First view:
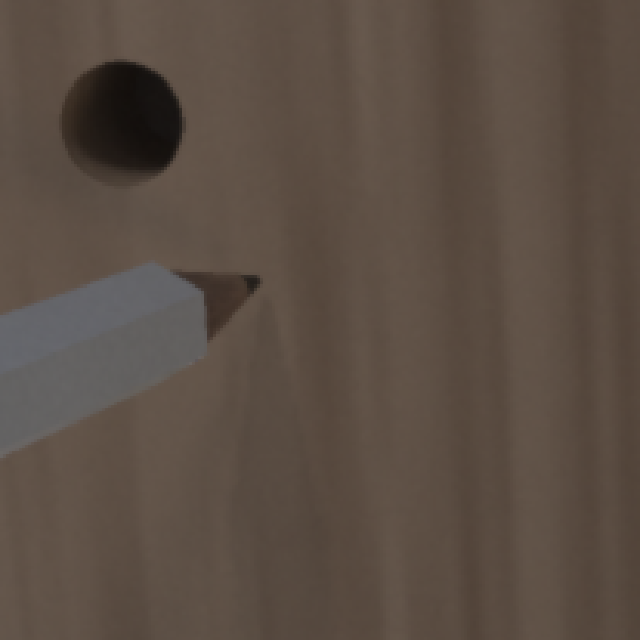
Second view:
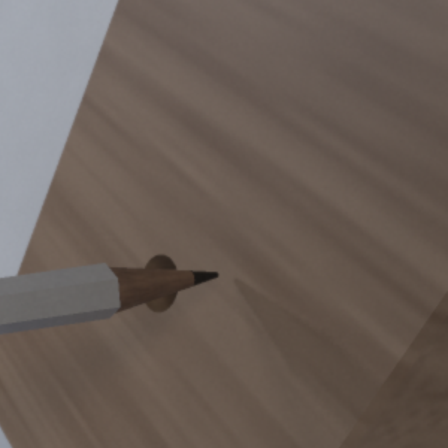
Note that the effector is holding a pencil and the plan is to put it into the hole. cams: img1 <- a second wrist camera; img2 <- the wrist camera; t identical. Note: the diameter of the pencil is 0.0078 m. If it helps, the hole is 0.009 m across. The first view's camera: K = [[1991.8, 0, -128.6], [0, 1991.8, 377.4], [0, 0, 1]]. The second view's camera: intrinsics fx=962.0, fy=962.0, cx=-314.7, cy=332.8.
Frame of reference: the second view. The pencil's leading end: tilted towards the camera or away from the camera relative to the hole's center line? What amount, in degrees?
Towards, 8 degrees
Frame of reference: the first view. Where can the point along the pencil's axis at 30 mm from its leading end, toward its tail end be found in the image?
(43, 369)
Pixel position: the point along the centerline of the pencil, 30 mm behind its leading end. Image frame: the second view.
(3, 305)
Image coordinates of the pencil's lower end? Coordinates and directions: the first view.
(255, 281)
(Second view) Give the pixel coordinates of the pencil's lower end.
(217, 274)
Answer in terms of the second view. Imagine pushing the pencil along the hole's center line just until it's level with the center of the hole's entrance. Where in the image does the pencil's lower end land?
(227, 275)
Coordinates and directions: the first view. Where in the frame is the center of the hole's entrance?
(121, 124)
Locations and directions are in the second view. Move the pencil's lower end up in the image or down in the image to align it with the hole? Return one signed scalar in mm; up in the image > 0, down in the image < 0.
-1.4
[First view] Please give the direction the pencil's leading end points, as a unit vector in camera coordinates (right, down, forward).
[0.56, -0.21, 0.80]
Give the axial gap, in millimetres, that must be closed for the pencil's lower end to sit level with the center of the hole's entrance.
1.6 mm
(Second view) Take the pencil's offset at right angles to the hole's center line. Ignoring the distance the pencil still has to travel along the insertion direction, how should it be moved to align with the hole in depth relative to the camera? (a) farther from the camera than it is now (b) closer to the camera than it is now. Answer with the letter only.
a
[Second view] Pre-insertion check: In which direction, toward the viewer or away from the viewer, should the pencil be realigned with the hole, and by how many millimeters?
Away from the viewer, 14.5 mm
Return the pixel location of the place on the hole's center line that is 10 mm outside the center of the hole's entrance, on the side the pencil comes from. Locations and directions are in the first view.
(83, 143)
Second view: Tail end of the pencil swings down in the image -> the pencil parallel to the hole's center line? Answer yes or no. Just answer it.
No
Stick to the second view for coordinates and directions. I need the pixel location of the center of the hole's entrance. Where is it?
(159, 283)
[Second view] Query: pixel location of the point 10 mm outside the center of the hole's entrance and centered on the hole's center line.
(99, 282)
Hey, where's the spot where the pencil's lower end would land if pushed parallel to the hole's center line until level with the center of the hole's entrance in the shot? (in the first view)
(260, 276)
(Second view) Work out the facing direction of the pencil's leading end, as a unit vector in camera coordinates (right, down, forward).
[0.99, -0.14, 0.01]
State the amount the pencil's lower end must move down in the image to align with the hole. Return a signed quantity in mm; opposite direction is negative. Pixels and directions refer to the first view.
-10.2
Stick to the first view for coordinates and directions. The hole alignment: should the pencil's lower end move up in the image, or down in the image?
Up
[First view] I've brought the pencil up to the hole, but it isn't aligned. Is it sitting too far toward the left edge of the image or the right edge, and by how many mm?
The right edge, 10.4 mm
